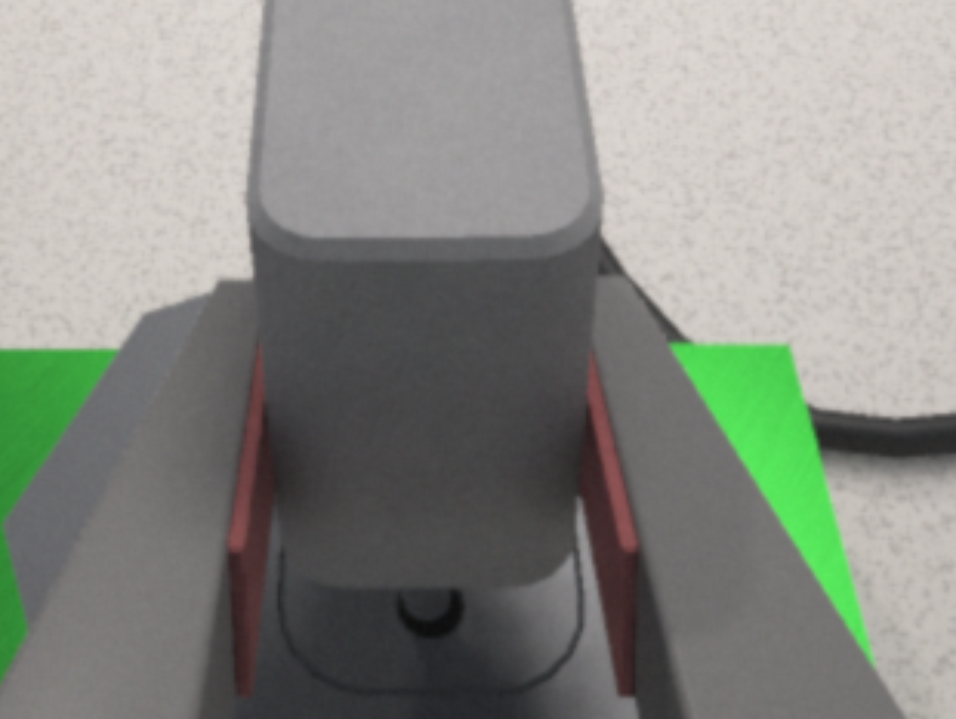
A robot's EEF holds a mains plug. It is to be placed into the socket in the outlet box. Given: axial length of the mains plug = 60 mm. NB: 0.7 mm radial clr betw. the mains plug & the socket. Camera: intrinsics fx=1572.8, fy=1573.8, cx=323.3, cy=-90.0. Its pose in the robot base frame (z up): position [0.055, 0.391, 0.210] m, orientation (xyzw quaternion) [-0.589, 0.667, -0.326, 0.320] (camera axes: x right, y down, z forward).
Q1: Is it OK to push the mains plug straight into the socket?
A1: Yes. It's lined up and straight, so push it straight in.
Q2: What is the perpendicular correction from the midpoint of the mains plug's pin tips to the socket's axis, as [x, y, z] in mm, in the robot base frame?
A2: [0.1, -0.4, 0.0]
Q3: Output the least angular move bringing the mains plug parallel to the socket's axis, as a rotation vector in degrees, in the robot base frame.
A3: [0, 0, 0]
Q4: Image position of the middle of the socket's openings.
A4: [427, 516]
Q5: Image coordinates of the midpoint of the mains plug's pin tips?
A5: [423, 510]
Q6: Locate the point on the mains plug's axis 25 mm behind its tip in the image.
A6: [422, 346]
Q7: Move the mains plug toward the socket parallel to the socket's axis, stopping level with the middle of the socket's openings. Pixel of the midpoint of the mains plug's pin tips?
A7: [424, 517]
